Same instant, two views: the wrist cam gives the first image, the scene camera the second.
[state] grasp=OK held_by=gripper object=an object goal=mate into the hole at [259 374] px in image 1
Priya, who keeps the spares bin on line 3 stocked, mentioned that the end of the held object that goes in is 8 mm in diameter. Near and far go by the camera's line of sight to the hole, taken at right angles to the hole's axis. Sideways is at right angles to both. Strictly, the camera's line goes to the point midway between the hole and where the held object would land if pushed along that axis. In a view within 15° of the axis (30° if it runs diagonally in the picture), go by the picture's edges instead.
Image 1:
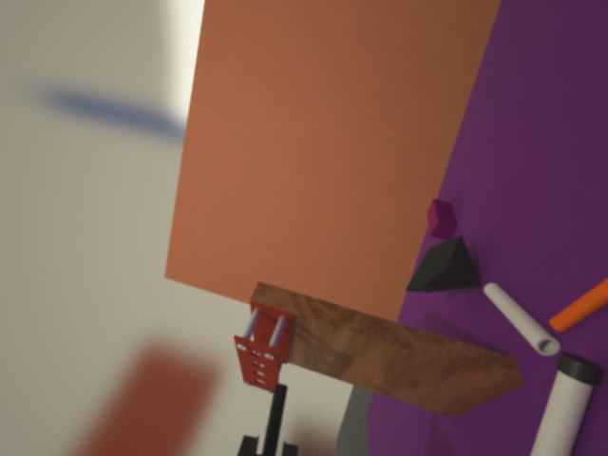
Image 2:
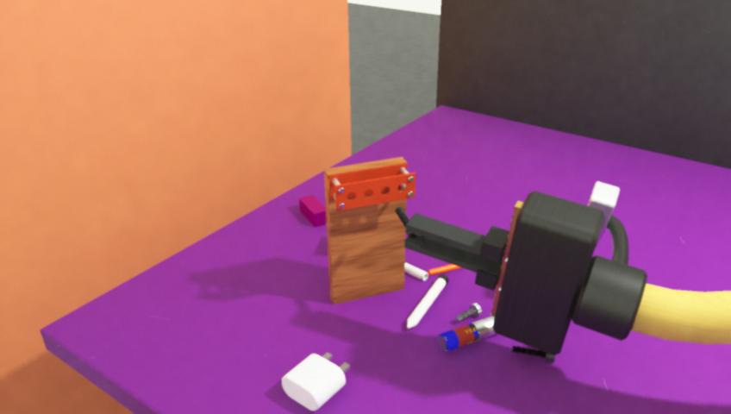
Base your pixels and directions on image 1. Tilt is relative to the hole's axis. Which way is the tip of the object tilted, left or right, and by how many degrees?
Left, 8 degrees
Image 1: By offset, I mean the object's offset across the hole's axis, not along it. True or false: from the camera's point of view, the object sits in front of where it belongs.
True
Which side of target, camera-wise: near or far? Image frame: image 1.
Near.
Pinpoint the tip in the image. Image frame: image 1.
(281, 385)
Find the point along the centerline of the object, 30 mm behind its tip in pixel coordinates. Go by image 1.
(269, 451)
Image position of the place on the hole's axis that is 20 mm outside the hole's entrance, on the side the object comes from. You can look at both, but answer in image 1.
(247, 407)
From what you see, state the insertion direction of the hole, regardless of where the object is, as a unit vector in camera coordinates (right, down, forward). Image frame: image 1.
[0.28, -0.67, 0.69]
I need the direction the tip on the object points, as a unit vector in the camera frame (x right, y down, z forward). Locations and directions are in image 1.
[0.14, -0.70, 0.70]
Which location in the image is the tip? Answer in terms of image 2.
(398, 209)
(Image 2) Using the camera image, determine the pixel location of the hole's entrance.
(368, 193)
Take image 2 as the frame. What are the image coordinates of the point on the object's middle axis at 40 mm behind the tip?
(414, 234)
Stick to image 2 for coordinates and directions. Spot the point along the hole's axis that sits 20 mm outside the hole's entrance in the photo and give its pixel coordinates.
(375, 203)
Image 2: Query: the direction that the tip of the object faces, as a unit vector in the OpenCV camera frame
[-0.33, -0.57, 0.75]
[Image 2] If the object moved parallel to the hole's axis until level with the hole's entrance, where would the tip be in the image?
(395, 205)
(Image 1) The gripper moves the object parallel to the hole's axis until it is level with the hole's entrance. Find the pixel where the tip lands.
(286, 369)
